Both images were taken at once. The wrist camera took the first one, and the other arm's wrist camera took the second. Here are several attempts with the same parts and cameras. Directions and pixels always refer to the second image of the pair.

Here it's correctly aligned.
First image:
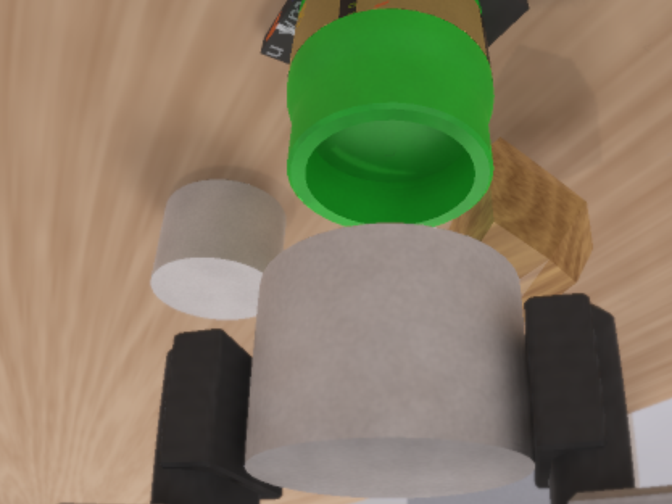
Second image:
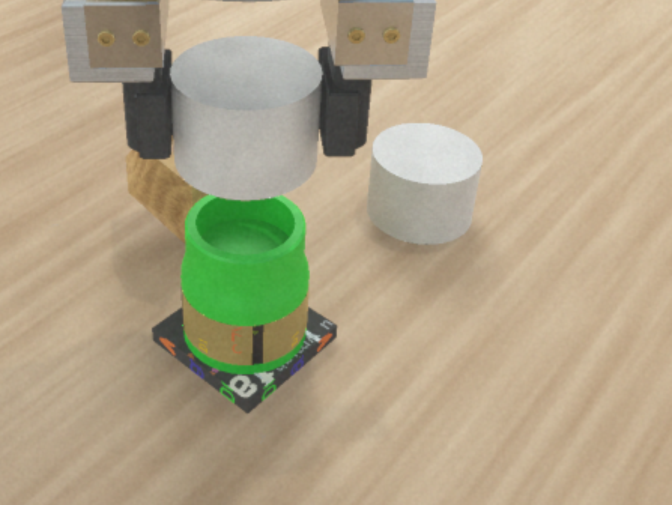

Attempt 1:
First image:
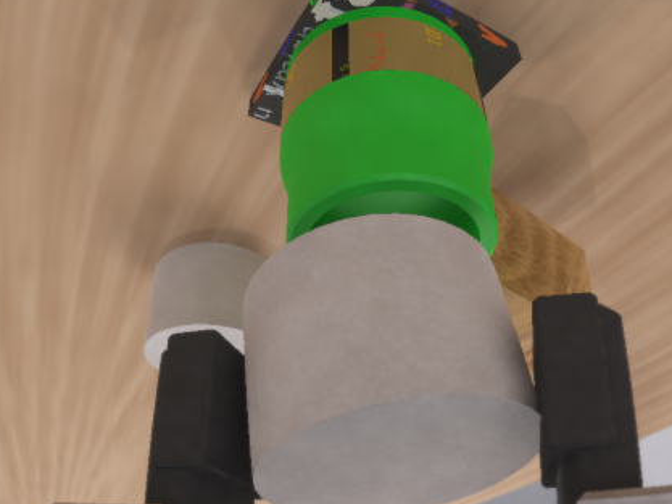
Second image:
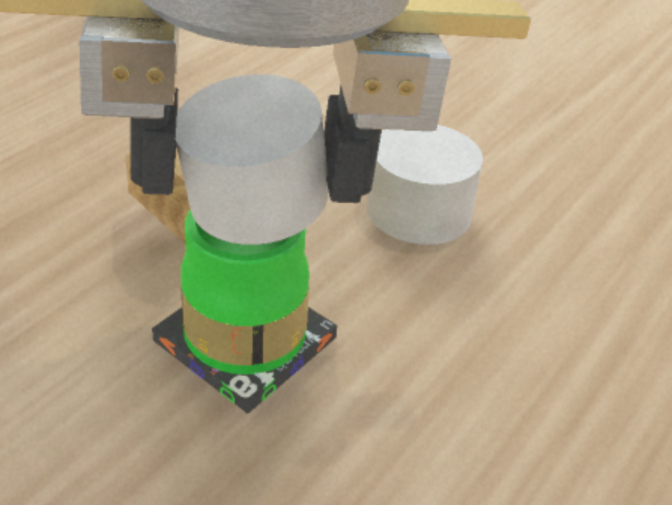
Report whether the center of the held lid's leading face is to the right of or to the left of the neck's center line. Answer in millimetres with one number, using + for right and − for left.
4
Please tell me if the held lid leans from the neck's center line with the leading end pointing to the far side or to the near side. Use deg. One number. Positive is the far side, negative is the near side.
5
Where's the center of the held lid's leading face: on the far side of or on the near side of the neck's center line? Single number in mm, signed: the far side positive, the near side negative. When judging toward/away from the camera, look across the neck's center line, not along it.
-2
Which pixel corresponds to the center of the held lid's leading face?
(258, 194)
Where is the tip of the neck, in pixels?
(245, 221)
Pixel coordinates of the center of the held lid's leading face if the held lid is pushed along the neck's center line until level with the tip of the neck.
(258, 225)
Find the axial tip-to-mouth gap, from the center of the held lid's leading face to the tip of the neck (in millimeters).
11

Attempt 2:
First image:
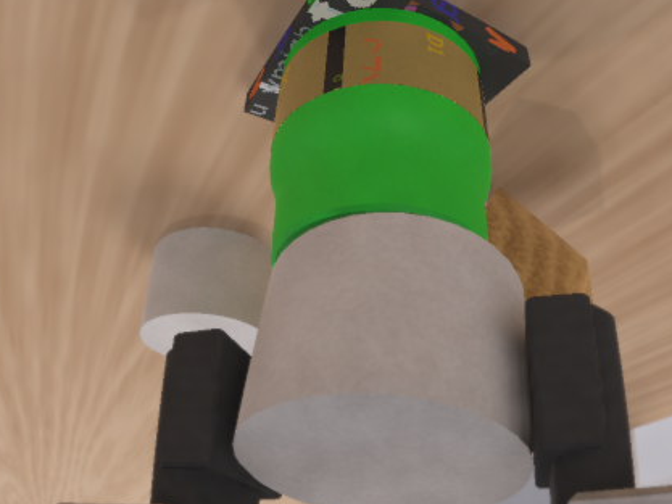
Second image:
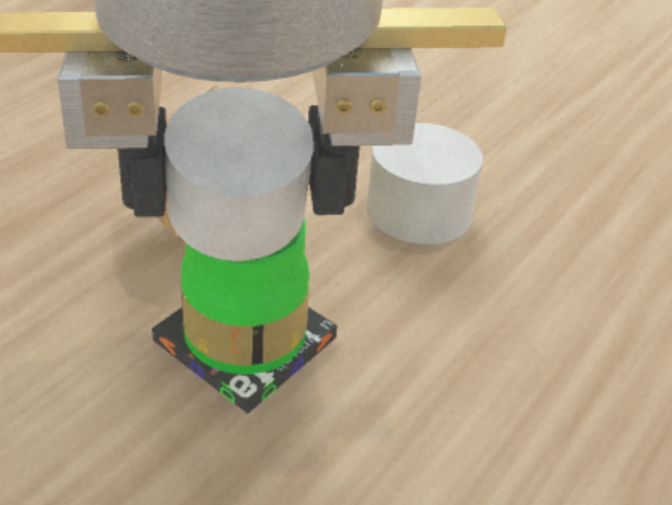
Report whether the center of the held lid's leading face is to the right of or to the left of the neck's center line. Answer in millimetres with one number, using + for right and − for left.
-3
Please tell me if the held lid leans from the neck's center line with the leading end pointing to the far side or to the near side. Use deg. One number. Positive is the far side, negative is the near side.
13
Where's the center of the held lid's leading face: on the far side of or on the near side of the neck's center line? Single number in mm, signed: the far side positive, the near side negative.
-1
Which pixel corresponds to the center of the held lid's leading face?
(236, 204)
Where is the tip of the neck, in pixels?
(245, 221)
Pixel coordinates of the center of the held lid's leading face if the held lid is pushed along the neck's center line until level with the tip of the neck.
(236, 222)
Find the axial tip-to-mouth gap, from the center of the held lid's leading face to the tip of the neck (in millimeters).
7
